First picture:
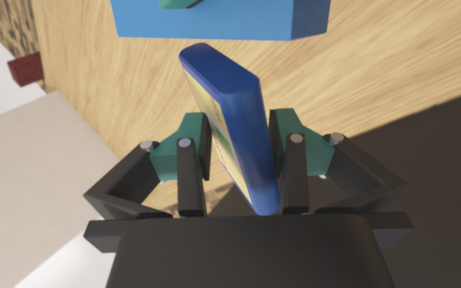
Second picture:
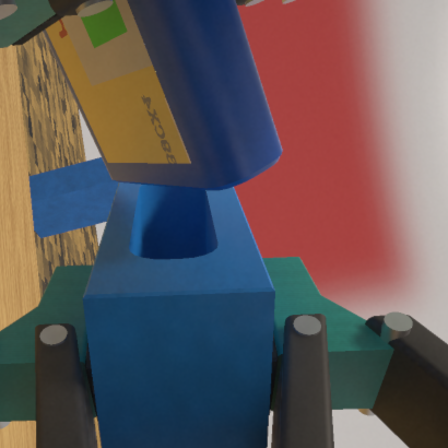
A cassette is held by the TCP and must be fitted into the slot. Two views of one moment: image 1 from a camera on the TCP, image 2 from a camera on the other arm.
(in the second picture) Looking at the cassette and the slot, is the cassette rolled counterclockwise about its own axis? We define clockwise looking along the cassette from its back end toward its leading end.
yes

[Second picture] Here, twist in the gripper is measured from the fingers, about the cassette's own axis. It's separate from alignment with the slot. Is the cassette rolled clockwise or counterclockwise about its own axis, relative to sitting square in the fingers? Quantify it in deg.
clockwise, 27°

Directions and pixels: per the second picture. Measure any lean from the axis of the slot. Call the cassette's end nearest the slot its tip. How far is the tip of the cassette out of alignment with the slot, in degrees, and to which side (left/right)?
20 degrees, right

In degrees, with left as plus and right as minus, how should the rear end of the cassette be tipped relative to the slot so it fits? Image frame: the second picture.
-20°

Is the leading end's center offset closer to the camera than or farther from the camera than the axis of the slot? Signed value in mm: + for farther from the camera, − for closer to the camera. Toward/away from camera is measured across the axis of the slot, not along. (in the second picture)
-4.1

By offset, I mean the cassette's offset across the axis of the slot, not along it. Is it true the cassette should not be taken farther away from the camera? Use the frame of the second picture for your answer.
No

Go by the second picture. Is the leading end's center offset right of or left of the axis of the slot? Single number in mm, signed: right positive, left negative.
+2.6

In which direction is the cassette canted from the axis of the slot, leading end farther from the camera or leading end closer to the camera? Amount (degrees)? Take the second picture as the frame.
0°
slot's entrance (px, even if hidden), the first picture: (205, 35)
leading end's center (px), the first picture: (211, 63)
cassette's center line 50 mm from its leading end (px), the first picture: (240, 155)
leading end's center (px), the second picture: (184, 170)
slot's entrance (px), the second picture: (172, 211)
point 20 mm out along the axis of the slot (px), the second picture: (168, 106)
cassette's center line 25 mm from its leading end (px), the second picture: (129, 33)
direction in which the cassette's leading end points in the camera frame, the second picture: [0.39, 0.81, 0.44]
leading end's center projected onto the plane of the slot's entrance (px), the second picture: (186, 217)
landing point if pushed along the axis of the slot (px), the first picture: (209, 36)

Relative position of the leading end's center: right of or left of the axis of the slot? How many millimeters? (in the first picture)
right, 1.4 mm
